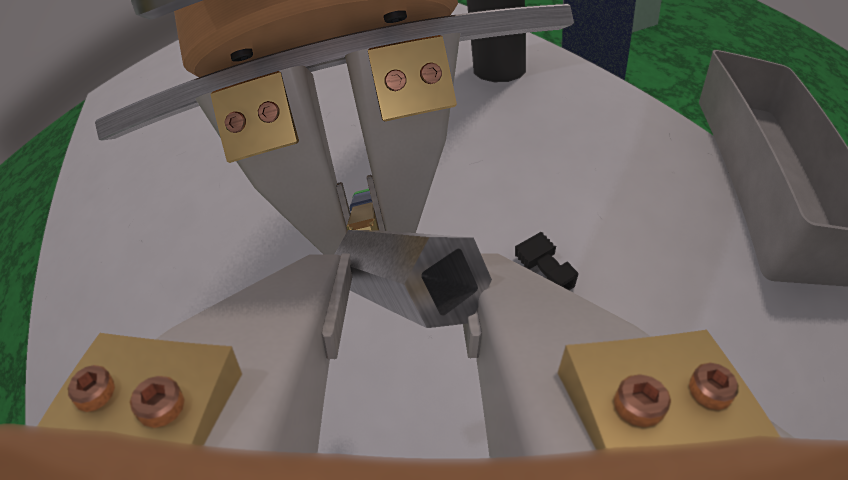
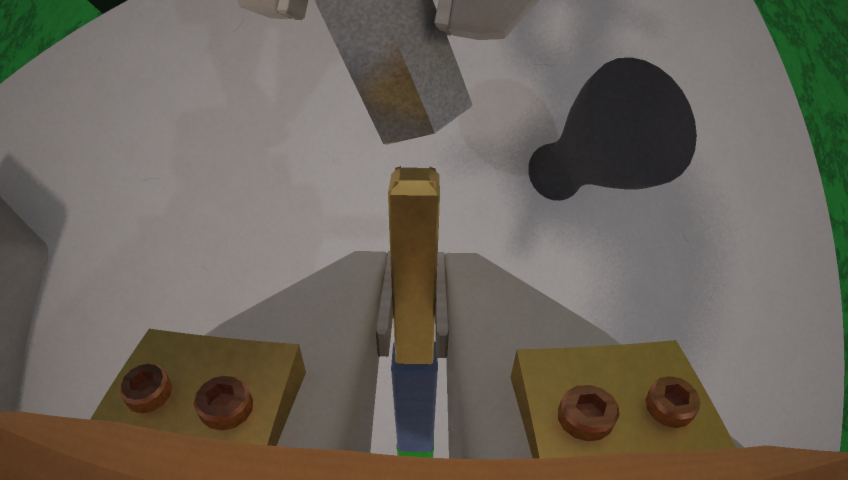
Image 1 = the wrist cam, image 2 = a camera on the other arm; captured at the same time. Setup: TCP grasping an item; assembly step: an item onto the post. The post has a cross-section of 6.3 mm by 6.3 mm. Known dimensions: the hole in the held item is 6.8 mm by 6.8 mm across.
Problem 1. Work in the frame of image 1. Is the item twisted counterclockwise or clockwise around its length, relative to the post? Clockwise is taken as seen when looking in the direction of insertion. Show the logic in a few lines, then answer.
Across its leading end, its midline runs from (348, 231) to (377, 285)
Matched to the post, that would run from (355, 228) to (371, 288)
So it's rolled about 13° counterclockwise
Answer: Counterclockwise
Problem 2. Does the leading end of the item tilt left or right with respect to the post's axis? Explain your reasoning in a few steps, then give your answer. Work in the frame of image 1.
Leading end at (363, 259)
30 mm back along its center line: (440, 279)
If it were straight, that would be at (361, 314)
The difference has a component of 80.8 px right
At about 7.53 px/mm, that's 80.8 / 7.53 = 10.7 mm
Its back end leans asin(10.7 / 30) = 21° that way, so its leading end points left
Answer: Left
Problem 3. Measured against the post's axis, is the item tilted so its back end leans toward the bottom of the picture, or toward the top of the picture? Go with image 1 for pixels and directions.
Up
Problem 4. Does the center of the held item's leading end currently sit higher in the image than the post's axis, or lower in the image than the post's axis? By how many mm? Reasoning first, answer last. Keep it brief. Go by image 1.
Leading end at (363, 259), post at (363, 236)
Gap along the axis ≈ 6.3 mm
Pushed straight on, it lands at (363, 252)
Its miss has a component of 15.7 px toward the bottom of the picture
Scale that way ≈ 4.6 px/mm
Offset = 15.7 / 4.6 = 3.4 mm
Answer: Lower, 3.4 mm
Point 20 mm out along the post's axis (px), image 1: (362, 259)
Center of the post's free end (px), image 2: (414, 173)
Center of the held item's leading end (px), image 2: (423, 118)
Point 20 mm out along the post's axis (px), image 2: (416, 11)
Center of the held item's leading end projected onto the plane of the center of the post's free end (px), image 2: (422, 163)
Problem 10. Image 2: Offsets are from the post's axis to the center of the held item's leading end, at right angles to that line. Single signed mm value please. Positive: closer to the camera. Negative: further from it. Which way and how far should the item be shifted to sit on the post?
3.3
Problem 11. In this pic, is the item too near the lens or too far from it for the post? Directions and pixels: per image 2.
Too far
